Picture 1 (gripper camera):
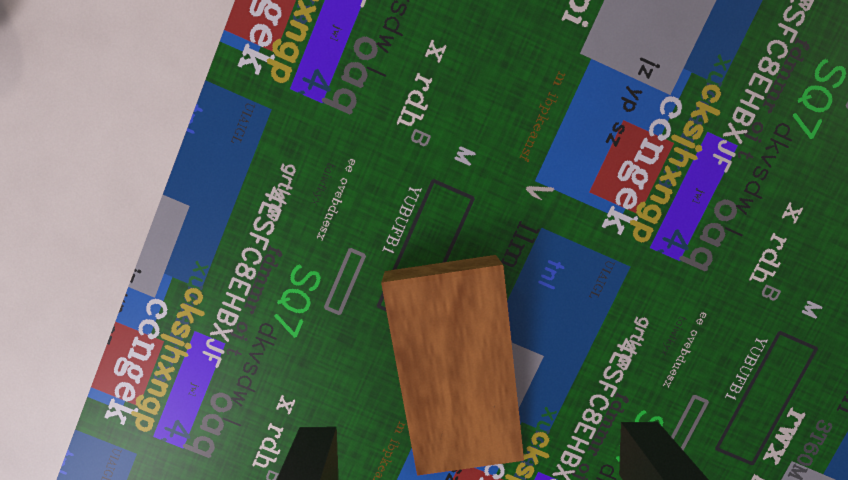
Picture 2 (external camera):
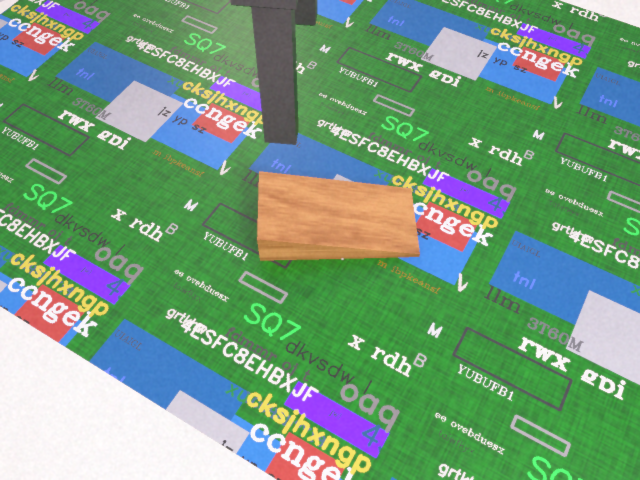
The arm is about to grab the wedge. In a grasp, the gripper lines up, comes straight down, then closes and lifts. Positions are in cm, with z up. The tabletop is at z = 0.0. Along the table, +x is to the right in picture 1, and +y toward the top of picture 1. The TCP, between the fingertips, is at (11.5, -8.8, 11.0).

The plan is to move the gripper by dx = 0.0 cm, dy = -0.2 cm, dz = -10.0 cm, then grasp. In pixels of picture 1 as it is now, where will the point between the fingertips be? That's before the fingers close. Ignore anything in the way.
(452, 325)

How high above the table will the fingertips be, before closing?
1.0 cm

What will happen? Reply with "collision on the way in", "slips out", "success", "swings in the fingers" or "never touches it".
success
